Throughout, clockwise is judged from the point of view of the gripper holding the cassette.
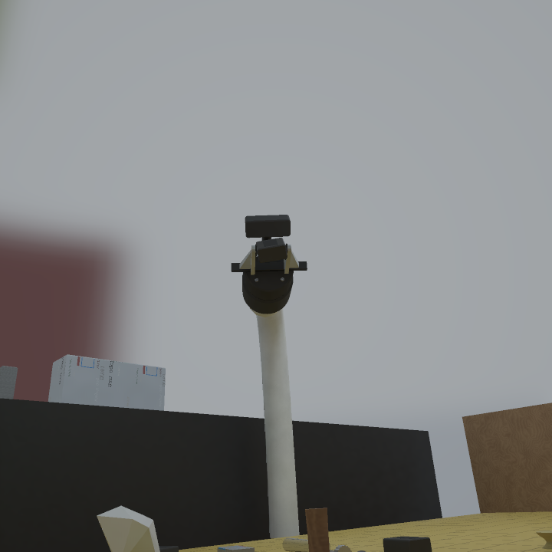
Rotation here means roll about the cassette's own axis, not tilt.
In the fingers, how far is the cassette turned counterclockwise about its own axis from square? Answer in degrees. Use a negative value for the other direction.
-8.5

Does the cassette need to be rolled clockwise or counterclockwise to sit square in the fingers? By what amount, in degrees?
8.5 deg counterclockwise
